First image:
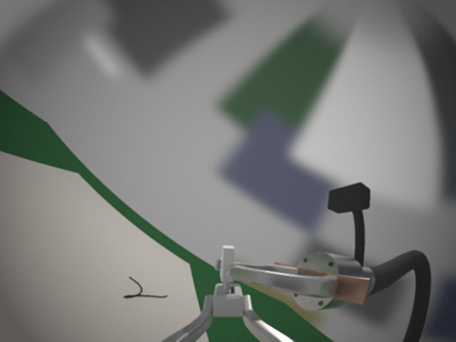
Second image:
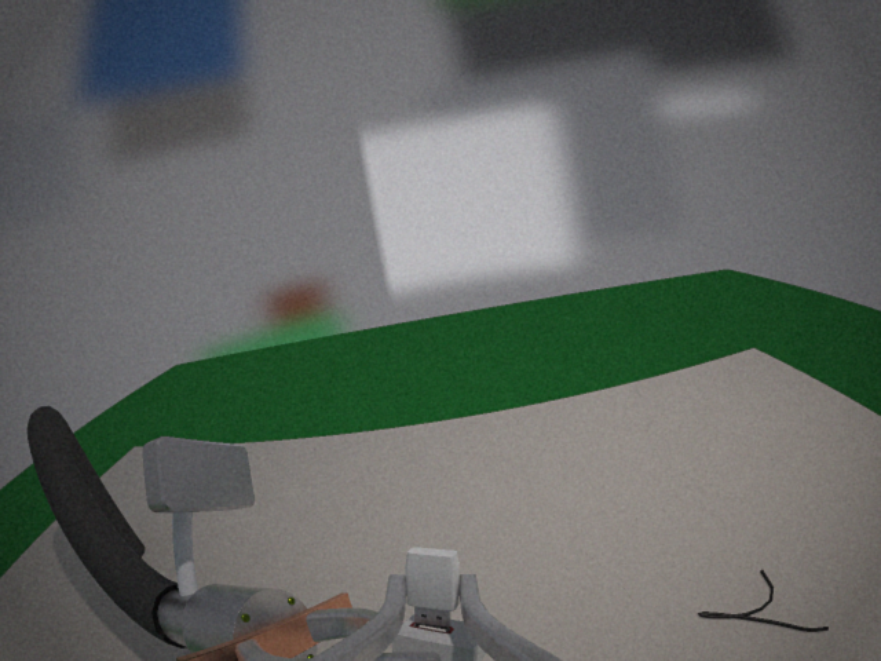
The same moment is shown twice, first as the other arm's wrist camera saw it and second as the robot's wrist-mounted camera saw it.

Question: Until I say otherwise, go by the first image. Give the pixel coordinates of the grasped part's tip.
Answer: (225, 289)
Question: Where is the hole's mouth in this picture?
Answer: (229, 290)
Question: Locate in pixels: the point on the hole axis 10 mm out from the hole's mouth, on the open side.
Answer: (229, 277)
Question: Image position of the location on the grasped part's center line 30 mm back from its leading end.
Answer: (228, 250)
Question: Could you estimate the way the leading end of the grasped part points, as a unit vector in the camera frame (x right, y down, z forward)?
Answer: [-0.06, 0.96, -0.29]
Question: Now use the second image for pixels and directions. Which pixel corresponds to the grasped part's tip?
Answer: (433, 622)
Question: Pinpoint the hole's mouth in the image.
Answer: (432, 626)
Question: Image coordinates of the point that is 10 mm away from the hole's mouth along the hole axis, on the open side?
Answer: (433, 605)
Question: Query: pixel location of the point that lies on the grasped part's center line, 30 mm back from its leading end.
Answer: (432, 558)
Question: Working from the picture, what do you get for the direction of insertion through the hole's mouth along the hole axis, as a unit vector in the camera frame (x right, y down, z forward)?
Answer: [-0.01, 0.95, -0.30]
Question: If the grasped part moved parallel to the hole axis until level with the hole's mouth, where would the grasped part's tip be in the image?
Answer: (433, 623)
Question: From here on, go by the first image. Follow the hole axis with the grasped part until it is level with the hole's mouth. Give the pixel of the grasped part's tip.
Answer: (225, 290)
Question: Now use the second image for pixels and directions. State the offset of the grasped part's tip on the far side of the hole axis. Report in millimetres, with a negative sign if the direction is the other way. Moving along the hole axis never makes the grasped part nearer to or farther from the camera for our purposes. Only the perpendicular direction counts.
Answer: +2.8
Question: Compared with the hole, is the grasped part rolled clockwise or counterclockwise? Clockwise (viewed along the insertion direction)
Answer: counterclockwise
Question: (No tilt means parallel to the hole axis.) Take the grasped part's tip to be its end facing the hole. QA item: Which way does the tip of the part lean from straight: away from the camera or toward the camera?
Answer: The tip leans 3.2° away from the camera.
